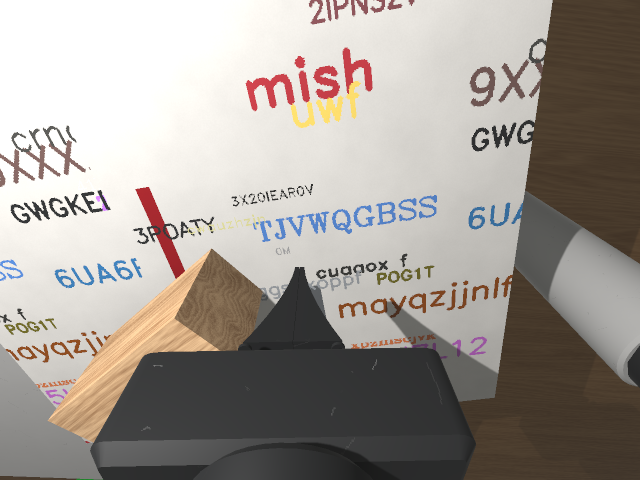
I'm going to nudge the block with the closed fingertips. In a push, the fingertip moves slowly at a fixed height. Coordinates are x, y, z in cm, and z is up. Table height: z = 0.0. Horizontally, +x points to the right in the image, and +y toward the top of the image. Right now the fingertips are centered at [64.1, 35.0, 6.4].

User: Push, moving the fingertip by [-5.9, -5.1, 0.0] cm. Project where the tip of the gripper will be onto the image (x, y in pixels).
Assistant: [209, 341]

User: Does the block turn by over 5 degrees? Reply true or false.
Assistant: false
